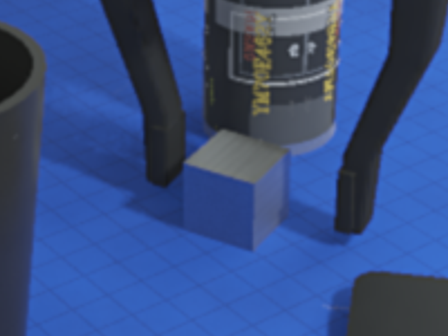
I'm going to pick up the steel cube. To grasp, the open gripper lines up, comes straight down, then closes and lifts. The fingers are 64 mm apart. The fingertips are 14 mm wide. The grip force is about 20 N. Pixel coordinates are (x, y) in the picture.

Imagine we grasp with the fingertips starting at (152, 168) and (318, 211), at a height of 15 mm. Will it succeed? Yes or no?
Yes
